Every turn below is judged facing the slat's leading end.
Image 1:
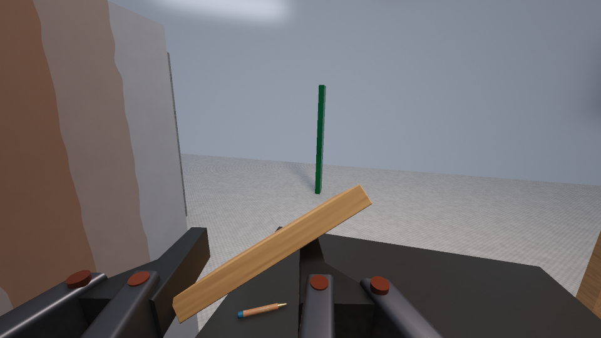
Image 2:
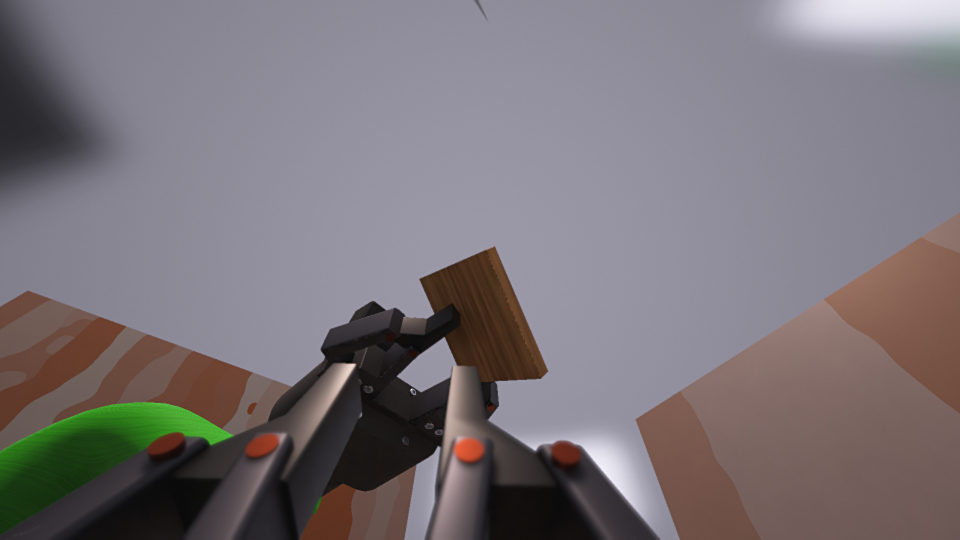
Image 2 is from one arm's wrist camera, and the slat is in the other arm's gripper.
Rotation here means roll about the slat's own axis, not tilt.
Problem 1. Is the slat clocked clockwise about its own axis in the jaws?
Yes
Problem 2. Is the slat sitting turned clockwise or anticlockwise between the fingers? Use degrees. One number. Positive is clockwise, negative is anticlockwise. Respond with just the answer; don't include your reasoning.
+32
